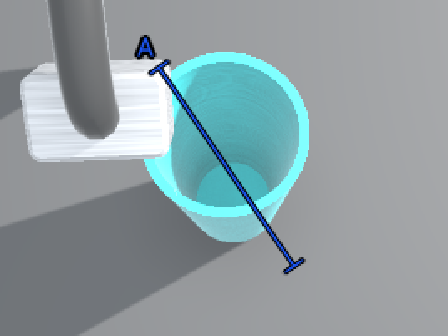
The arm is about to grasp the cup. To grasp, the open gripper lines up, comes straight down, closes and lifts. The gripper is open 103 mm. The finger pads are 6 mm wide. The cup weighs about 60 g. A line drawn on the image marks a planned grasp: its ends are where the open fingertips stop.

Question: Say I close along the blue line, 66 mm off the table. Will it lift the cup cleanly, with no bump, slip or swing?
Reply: Yes
